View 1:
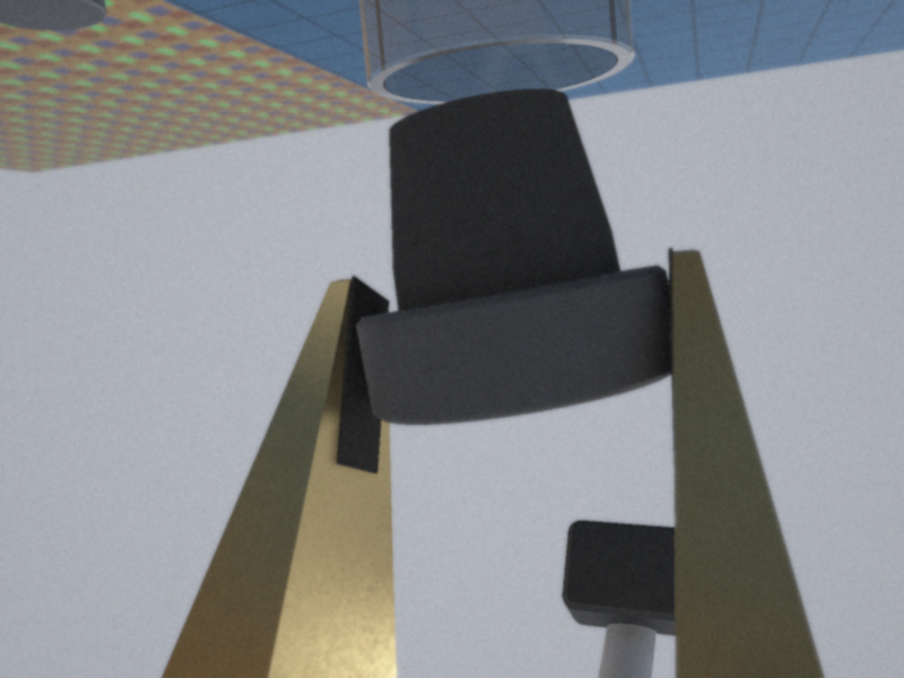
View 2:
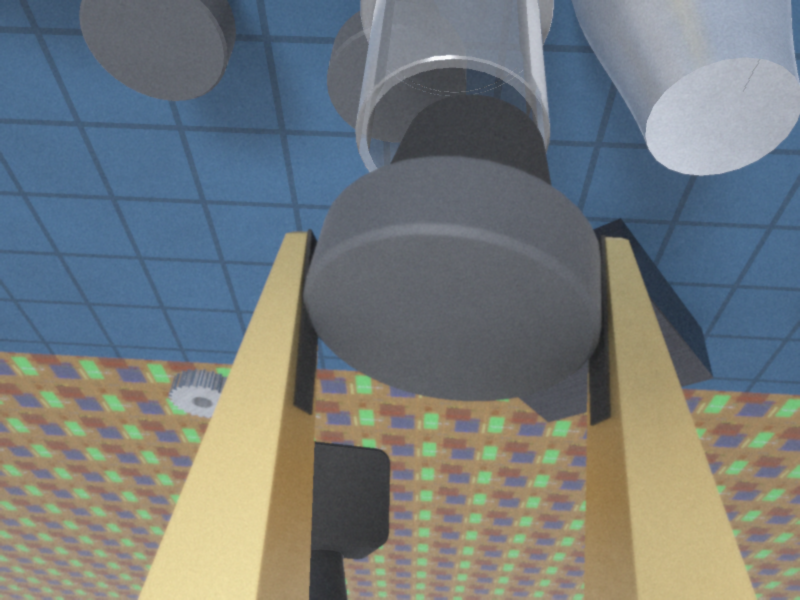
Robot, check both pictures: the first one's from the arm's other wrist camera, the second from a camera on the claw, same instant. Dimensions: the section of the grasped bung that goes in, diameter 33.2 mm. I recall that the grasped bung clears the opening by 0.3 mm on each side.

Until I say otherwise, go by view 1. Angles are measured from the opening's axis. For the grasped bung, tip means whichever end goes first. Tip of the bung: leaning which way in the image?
Left
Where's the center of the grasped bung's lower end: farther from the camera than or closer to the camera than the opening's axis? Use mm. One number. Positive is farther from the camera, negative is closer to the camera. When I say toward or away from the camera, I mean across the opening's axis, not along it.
+2.6
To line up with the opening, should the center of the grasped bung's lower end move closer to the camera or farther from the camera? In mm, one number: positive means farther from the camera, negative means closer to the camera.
-2.6
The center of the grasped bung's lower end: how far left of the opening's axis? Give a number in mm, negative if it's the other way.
+3.7
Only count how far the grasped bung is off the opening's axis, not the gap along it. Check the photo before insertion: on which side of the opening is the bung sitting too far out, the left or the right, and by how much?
The left, 3.7 mm
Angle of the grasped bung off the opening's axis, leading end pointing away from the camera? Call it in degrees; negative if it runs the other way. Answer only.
+1.9
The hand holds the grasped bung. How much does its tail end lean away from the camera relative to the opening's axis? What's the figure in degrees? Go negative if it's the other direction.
-1.9
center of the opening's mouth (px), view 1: [499, 76]
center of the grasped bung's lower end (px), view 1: [477, 116]
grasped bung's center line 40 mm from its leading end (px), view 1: [523, 380]
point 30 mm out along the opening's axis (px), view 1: [516, 283]
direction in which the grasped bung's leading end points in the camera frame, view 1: [-0.18, -0.98, -0.06]
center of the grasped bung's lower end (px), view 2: [473, 152]
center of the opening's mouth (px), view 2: [451, 141]
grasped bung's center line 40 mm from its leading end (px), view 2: [448, 322]
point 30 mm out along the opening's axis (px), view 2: [447, 256]
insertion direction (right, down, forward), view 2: [0.07, -0.79, 0.60]
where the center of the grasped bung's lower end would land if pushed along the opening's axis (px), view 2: [473, 136]
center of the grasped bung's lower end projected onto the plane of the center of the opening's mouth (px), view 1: [474, 82]
